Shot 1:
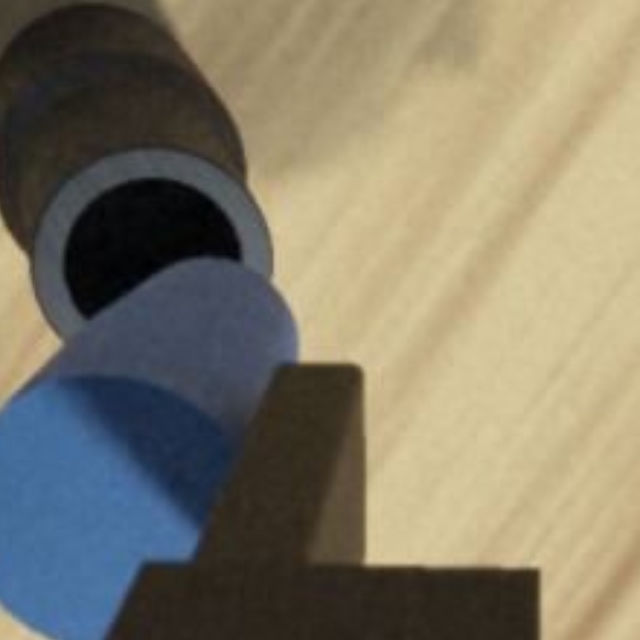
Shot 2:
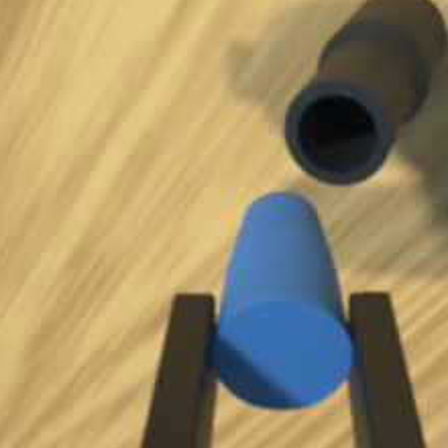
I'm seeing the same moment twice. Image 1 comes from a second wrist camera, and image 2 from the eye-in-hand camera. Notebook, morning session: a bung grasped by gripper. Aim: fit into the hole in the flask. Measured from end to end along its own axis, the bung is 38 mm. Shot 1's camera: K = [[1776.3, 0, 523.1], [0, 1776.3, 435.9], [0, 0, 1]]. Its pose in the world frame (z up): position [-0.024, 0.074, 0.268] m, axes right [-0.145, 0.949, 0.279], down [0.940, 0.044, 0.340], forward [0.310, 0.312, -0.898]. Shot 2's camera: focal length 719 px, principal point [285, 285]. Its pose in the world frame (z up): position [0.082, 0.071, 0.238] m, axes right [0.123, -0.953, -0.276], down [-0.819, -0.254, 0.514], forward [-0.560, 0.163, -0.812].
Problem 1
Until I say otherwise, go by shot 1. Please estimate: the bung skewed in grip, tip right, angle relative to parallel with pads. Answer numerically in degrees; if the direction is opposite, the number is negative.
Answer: 0.0
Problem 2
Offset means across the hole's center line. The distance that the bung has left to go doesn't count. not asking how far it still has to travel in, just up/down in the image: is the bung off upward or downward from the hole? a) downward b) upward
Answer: b
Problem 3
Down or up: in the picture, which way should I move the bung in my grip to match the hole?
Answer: down
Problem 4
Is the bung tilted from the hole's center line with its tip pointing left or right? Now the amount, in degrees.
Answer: 16.5° right
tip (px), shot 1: [213, 341]
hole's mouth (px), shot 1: [154, 265]
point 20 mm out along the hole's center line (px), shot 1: [174, 320]
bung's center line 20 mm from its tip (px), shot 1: [165, 424]
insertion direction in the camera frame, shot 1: [-0.28, -0.34, 0.90]
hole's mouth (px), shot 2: [336, 135]
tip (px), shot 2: [281, 227]
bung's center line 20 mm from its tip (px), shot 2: [281, 287]
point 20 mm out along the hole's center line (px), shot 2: [314, 170]
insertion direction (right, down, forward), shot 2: [0.28, -0.51, 0.81]
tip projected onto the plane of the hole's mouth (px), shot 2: [329, 149]
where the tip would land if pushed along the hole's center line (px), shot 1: [166, 231]
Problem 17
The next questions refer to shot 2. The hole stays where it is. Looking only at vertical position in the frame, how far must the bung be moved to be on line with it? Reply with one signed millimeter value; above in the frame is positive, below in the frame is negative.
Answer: +3.5 mm
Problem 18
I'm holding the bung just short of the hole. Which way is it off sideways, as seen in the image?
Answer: Left.
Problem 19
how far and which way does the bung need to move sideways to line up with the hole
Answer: 1.4 mm right
